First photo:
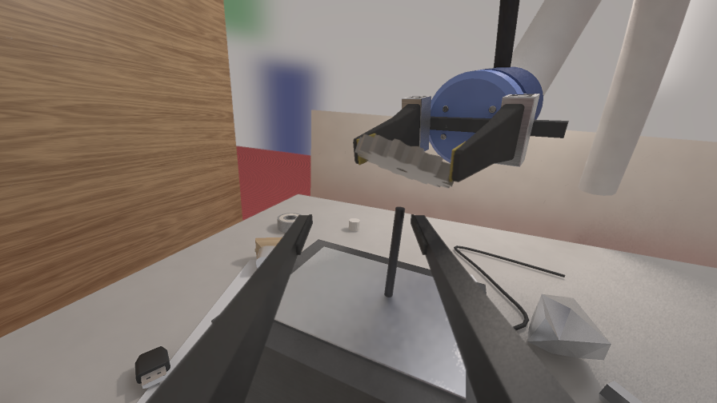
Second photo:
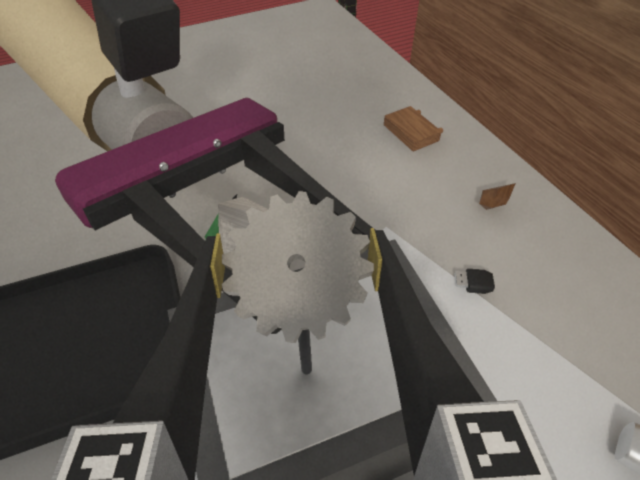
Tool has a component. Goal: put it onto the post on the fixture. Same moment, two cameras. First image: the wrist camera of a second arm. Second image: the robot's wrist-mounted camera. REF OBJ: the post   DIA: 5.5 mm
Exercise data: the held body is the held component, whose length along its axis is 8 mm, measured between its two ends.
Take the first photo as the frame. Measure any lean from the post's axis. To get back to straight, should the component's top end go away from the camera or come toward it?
Toward
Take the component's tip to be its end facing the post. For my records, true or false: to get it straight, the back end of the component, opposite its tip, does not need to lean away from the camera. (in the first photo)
True
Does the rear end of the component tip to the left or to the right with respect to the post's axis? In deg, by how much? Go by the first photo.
Right, 14°
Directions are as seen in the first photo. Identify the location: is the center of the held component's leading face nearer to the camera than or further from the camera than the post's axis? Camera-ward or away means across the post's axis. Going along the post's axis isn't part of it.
Nearer
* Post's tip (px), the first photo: [400, 208]
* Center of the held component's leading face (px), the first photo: [402, 170]
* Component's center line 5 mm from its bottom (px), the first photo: [405, 161]
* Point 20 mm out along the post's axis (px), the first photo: [405, 173]
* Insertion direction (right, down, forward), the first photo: [-0.08, 0.94, 0.33]
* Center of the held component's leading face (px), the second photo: [298, 267]
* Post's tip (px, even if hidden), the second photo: [301, 308]
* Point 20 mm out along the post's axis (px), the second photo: [298, 280]
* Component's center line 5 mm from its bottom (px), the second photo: [297, 264]
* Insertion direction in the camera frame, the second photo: [0.01, 0.63, 0.77]
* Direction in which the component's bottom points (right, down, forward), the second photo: [0.05, 0.28, 0.96]
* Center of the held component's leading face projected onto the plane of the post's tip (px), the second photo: [301, 300]
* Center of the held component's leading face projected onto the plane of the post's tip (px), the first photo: [396, 209]
